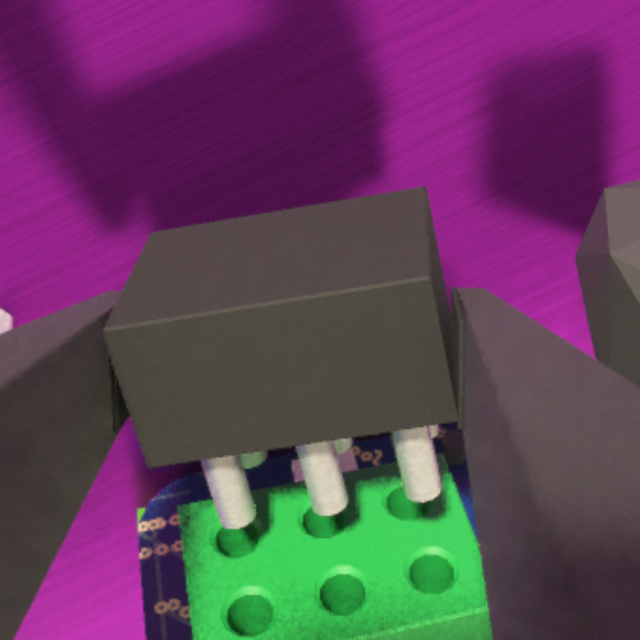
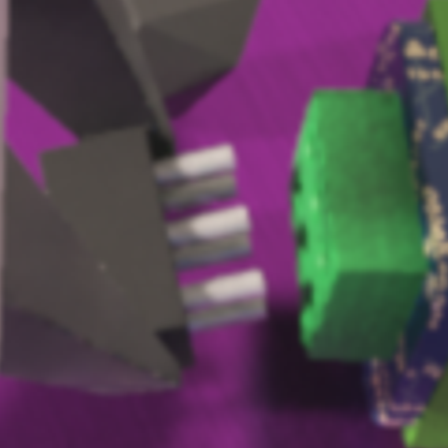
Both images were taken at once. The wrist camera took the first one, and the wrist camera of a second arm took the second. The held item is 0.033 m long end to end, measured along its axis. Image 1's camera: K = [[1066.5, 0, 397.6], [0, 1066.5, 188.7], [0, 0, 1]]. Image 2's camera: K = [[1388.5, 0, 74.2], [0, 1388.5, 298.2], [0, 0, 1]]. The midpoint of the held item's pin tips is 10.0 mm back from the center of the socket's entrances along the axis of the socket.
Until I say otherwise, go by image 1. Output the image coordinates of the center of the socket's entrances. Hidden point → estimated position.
(332, 552)
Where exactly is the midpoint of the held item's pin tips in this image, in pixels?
(333, 472)
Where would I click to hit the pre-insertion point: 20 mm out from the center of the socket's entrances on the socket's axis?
(328, 448)
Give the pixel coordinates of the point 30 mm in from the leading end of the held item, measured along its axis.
(281, 274)
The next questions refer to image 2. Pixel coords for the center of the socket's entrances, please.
(309, 223)
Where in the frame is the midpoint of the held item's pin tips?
(248, 232)
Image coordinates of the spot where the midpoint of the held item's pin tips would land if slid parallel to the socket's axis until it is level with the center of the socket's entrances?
(304, 233)
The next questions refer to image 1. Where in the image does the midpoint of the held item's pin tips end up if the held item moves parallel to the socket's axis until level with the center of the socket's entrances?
(335, 522)
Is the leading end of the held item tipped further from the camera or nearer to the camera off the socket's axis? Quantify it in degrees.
Nearer, 12°
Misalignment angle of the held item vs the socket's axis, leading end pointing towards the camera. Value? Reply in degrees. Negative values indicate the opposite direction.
+12
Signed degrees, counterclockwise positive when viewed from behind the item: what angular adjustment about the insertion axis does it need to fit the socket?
+14
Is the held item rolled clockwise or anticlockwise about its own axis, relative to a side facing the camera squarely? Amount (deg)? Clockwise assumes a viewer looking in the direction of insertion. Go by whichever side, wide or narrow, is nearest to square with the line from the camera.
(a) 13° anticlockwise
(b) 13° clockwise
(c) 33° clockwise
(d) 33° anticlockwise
b
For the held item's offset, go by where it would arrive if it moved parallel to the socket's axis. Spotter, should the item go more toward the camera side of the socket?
Yes
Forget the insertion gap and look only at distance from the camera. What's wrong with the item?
Too far from the camera.
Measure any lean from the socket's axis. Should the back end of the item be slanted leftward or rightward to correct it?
It should be slanted rightward.
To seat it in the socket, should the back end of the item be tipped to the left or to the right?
right
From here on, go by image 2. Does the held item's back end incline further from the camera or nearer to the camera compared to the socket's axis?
Further
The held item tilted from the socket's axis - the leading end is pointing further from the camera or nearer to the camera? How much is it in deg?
Nearer, 6°
